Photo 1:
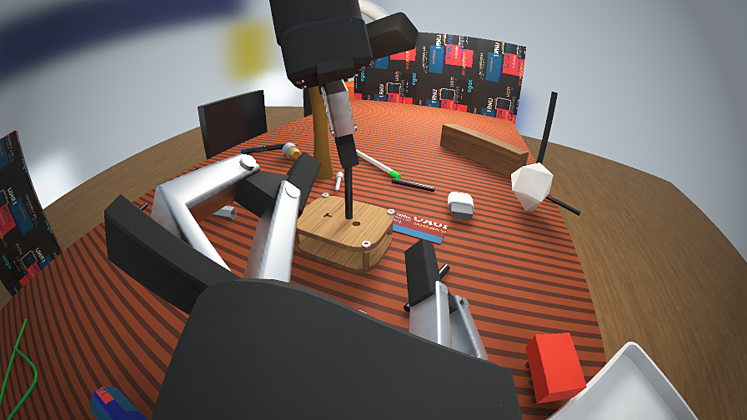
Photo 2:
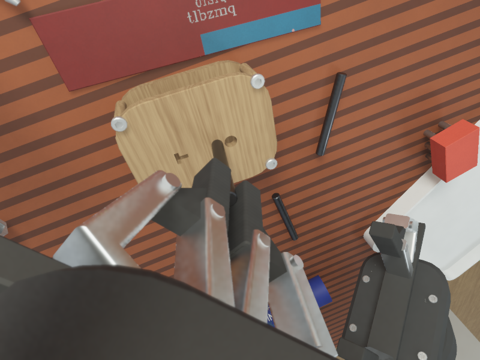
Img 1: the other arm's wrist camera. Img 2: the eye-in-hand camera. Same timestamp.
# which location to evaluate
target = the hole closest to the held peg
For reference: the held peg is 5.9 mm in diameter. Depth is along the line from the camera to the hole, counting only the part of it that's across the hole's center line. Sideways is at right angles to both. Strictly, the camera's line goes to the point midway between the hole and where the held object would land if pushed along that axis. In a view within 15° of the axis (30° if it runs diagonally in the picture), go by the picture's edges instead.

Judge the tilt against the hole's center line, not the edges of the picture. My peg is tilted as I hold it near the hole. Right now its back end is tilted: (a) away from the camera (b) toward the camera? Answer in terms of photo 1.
a
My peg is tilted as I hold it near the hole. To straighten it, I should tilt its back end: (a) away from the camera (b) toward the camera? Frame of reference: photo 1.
b
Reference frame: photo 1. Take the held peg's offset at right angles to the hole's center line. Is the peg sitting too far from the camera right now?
Yes
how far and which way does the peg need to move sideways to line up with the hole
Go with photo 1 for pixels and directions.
5.5 mm right
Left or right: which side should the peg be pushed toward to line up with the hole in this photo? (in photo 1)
right
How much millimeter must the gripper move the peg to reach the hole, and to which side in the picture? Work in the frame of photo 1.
5.5 mm to the right
